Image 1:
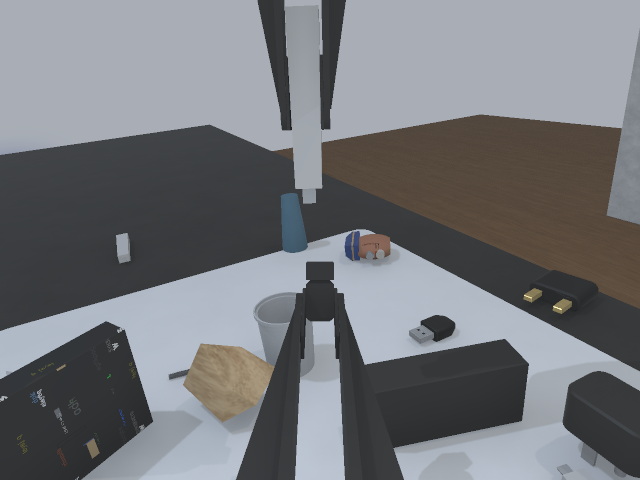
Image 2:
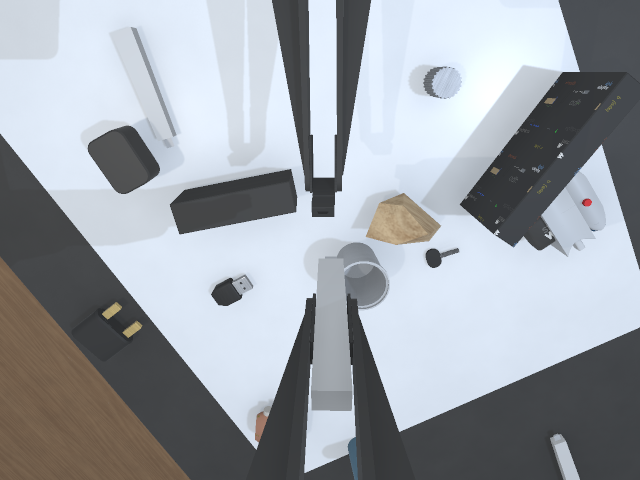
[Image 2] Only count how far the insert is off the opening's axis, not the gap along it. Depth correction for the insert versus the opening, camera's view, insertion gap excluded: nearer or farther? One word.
nearer
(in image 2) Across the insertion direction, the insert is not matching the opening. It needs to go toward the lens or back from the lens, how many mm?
Toward the lens, 4 mm.
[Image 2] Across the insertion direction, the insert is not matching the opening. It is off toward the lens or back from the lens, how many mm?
Back from the lens, 4 mm.
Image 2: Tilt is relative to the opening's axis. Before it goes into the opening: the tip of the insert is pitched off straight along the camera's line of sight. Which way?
Away from the lens
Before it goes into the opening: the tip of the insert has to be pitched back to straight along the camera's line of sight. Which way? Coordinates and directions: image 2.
Toward the lens
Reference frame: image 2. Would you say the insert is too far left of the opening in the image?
No
